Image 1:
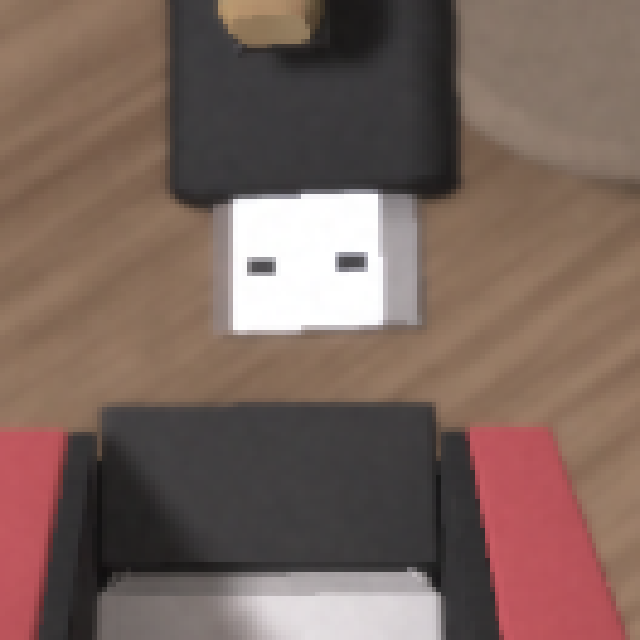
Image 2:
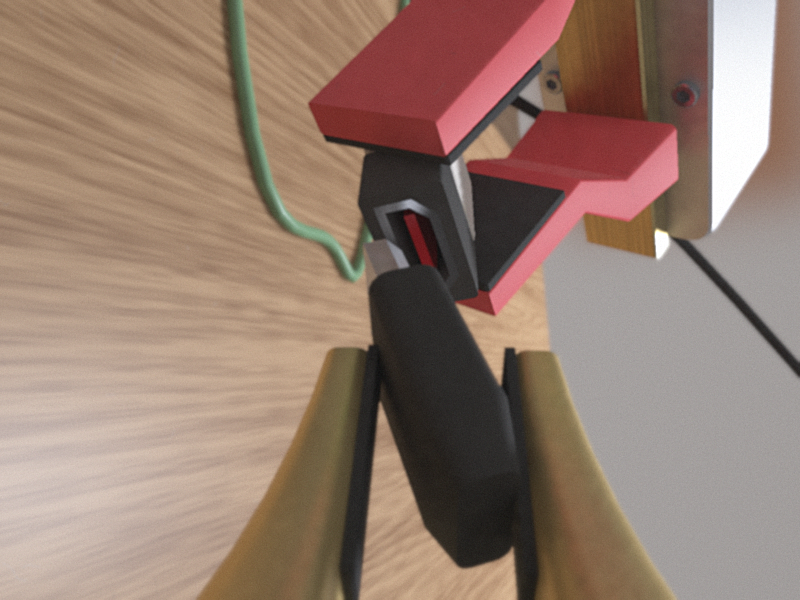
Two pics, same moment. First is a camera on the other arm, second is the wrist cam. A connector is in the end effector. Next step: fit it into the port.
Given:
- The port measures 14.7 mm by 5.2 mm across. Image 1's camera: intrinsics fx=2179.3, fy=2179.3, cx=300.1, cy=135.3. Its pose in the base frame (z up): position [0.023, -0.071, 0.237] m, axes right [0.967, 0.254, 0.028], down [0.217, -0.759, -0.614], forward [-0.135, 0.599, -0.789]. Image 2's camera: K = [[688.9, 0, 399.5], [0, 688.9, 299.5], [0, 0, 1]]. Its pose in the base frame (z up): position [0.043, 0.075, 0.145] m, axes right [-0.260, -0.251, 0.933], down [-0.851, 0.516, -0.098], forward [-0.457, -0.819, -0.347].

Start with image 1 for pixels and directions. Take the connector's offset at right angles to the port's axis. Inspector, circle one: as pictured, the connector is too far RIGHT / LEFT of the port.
Right
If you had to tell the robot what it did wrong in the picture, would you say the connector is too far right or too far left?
I'd say it's too far right.
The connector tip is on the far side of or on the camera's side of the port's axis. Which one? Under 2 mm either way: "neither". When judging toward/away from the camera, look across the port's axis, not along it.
Far side
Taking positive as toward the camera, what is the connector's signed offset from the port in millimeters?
-3.6 mm
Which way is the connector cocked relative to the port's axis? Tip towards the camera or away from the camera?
Away
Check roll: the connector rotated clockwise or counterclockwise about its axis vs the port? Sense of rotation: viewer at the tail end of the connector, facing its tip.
Clockwise
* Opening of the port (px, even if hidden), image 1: [268, 437]
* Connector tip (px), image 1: [316, 332]
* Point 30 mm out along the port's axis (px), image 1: [266, 33]
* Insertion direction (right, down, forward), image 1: [0.01, 0.87, -0.49]
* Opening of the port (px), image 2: [421, 251]
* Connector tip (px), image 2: [384, 285]
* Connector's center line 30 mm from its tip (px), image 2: [471, 487]
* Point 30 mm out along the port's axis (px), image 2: [417, 445]
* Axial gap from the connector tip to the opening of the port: 8.8 mm
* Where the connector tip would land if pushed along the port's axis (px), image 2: [387, 239]
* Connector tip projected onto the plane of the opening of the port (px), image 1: [318, 457]
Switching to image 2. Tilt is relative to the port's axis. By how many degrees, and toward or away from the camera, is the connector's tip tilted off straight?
5.9 degrees, away from the camera.
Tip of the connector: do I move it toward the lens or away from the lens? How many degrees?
Toward the lens, 5.9°
